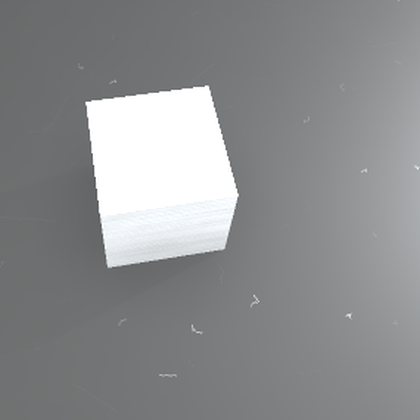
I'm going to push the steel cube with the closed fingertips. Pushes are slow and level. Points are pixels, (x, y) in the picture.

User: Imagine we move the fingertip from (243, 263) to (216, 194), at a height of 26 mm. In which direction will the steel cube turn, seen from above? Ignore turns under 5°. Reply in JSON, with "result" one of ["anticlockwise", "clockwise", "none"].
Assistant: {"result": "anticlockwise"}

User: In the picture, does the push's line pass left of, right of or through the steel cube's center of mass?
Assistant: Right of it
